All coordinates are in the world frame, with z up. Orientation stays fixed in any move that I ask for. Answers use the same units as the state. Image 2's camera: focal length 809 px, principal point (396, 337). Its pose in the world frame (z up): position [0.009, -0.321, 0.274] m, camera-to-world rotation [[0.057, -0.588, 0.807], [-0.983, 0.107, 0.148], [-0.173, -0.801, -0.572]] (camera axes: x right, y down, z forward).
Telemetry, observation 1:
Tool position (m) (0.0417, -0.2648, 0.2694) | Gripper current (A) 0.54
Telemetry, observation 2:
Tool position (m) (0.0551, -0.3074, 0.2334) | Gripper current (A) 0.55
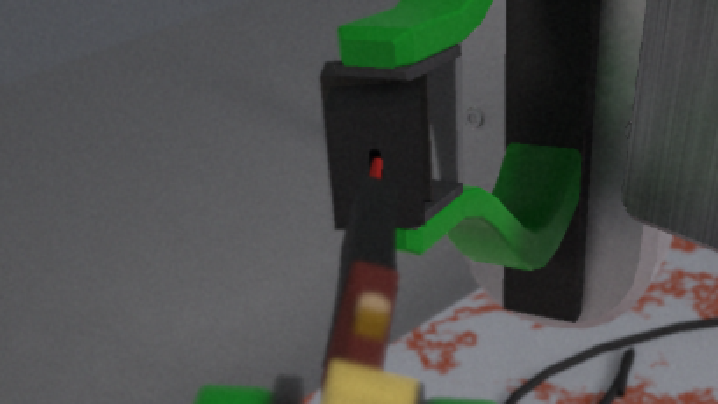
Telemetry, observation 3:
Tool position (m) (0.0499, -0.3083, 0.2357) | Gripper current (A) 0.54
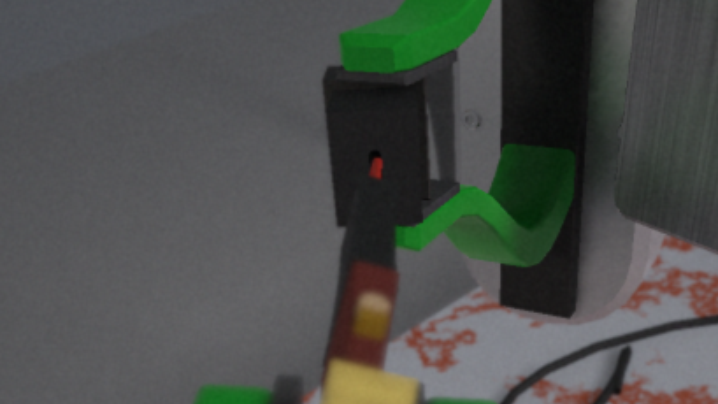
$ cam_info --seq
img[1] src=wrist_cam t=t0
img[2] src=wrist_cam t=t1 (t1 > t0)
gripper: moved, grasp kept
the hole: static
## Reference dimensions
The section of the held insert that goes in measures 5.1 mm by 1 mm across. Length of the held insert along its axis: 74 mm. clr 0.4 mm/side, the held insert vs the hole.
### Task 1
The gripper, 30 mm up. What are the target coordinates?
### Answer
(0.0499, -0.3083, 0.2657)
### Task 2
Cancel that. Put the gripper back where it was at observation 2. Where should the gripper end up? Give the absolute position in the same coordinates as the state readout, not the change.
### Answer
(0.0551, -0.3074, 0.2334)
